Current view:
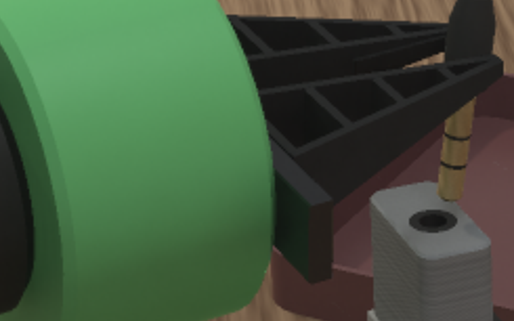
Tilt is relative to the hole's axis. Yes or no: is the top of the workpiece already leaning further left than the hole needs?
no
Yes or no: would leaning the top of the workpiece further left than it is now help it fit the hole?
yes
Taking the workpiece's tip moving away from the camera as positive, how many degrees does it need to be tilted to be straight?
2°
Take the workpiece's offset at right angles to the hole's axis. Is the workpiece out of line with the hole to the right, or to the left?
right
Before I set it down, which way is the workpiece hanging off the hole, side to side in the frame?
Right
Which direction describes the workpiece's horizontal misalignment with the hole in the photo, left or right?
Right
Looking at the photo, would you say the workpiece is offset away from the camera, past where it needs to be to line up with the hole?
Yes
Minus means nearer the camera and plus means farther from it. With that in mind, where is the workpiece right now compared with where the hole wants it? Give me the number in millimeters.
+2.2 mm
